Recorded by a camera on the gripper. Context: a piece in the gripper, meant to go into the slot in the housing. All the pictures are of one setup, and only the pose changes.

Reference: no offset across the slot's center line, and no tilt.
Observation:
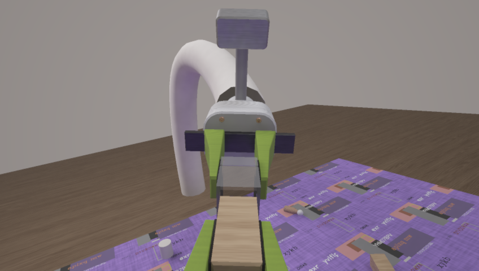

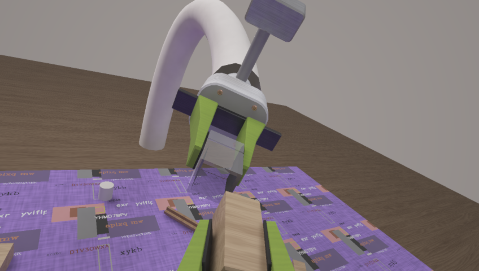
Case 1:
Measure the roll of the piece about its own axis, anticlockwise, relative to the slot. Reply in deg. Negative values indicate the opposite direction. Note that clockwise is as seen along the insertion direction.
1
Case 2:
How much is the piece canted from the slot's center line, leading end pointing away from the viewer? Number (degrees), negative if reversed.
-2
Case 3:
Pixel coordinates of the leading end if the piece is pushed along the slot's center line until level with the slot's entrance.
(236, 197)
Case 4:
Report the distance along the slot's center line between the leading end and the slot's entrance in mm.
9 mm

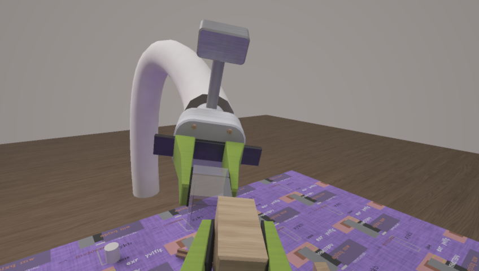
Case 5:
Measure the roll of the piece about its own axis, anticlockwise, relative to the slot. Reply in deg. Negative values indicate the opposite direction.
1
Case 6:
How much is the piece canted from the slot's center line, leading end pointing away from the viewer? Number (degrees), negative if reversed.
3
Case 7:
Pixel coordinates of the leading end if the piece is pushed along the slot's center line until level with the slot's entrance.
(232, 201)
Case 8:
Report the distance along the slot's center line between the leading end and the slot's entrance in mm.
9 mm

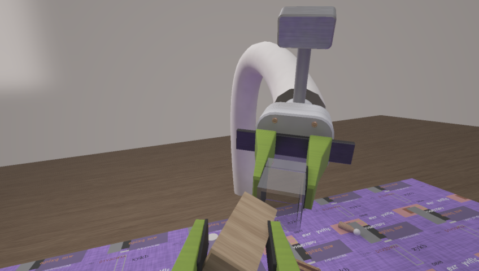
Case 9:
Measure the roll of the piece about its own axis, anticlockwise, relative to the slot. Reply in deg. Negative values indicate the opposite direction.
-21
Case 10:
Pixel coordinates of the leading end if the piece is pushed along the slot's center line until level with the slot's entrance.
(254, 210)
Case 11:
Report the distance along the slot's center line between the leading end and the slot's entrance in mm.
1 mm

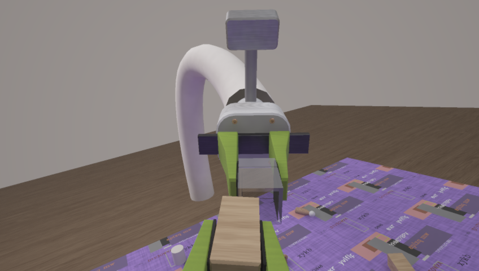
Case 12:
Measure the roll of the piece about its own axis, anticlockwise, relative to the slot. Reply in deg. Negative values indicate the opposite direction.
-2
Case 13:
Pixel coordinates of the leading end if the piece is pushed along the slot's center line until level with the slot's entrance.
(240, 208)
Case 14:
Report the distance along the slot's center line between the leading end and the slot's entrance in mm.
2 mm

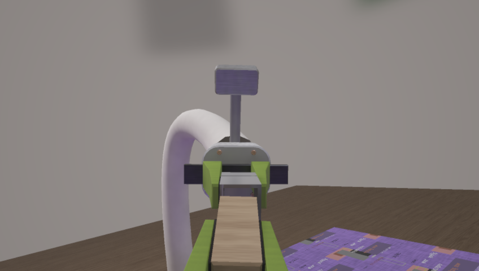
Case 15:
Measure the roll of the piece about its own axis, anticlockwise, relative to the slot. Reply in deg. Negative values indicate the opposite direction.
0
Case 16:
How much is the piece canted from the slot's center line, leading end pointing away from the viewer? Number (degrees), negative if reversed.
-19
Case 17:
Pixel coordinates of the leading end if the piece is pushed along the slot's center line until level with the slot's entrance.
(237, 205)
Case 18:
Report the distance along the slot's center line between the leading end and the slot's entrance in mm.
9 mm

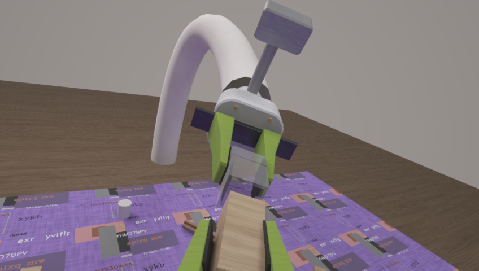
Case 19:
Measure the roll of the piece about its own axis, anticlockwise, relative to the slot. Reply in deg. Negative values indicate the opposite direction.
0
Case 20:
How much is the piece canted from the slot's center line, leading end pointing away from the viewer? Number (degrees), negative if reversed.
-6
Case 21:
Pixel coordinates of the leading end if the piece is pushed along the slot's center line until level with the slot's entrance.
(242, 194)
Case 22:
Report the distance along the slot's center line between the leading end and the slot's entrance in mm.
11 mm

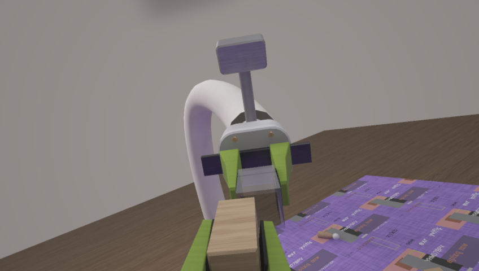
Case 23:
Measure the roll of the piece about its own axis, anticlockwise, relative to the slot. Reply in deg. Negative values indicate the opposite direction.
-1
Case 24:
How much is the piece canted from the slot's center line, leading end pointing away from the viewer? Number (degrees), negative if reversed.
0
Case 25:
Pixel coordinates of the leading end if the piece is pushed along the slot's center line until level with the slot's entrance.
(238, 213)
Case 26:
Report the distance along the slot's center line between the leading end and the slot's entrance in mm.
1 mm
